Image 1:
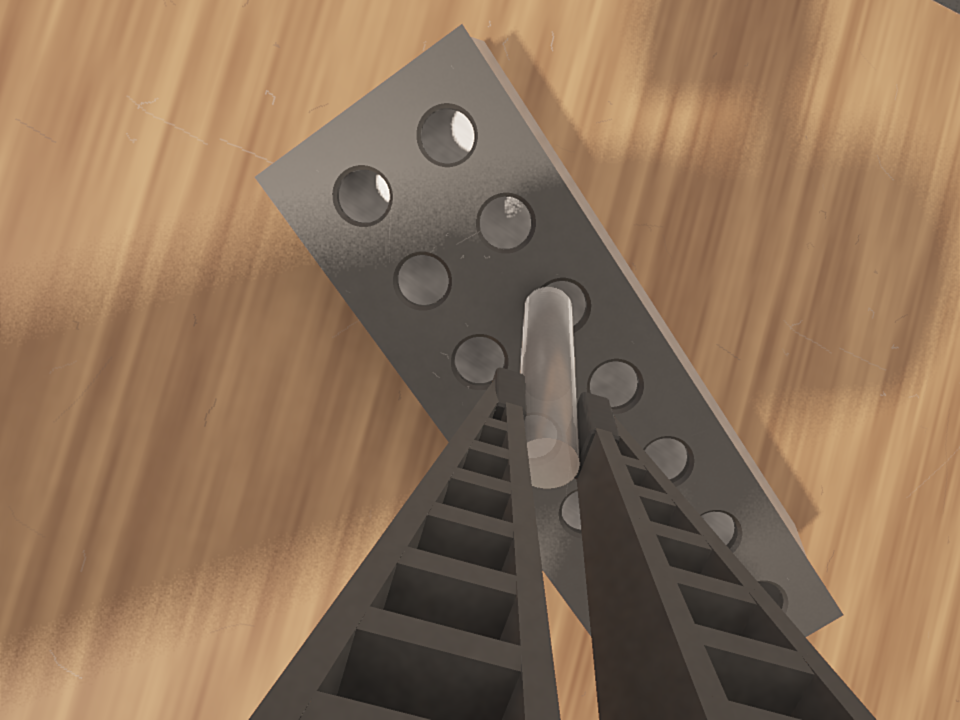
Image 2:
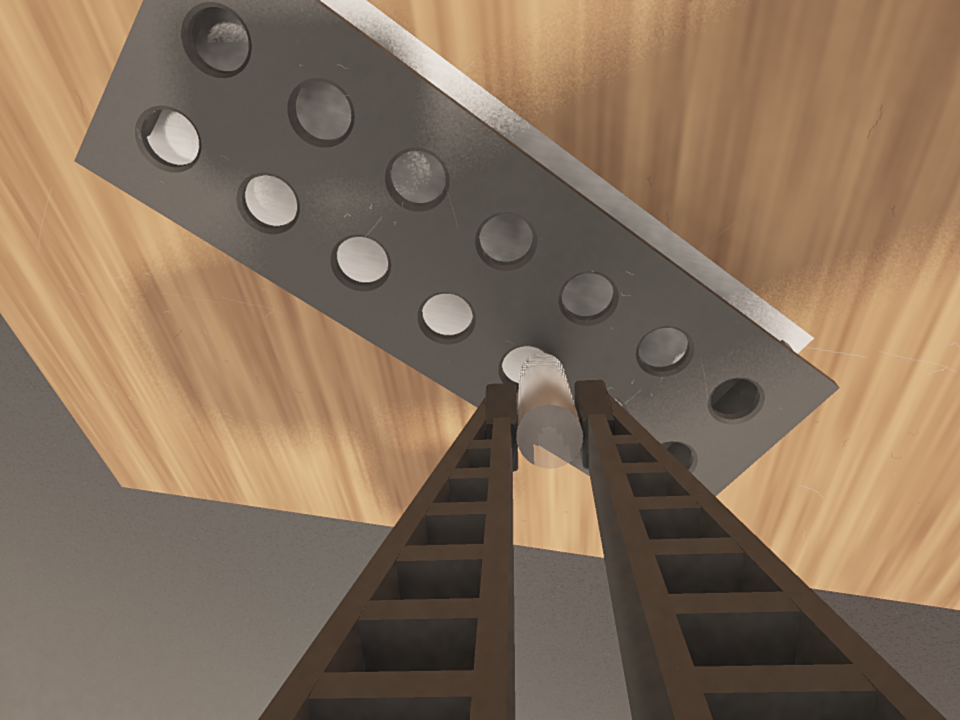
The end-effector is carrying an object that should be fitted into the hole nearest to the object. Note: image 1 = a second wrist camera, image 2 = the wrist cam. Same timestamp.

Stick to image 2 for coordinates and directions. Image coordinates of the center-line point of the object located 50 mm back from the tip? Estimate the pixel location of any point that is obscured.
(547, 422)
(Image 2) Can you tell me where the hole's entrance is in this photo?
(526, 369)
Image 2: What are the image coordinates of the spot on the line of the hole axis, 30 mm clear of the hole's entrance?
(529, 436)
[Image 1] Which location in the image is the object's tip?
(548, 306)
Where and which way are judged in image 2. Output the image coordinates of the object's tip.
(542, 374)
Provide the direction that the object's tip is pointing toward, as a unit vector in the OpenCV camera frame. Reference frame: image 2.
[0.06, -0.15, 0.99]
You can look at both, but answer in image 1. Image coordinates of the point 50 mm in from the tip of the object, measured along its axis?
(546, 428)
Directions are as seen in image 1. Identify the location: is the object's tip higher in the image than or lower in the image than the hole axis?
higher
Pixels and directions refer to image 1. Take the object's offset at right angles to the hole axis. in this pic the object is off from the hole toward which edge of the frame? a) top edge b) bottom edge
a
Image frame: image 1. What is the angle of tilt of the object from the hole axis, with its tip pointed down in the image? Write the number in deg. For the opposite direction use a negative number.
-19.7
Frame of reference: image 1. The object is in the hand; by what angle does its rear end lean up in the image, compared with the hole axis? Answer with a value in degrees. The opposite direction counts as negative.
-19.7
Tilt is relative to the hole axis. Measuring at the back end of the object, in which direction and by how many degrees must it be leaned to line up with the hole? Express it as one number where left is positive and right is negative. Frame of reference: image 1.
-5.0°
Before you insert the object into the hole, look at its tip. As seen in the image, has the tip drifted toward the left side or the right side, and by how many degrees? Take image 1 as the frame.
The right side, 5.0 degrees
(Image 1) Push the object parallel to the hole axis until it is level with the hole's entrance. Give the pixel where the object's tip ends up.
(546, 304)
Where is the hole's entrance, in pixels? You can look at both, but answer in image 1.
(561, 306)
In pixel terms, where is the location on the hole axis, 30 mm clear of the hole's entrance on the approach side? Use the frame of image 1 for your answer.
(577, 327)
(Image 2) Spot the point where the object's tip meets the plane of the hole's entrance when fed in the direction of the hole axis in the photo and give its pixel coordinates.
(541, 367)
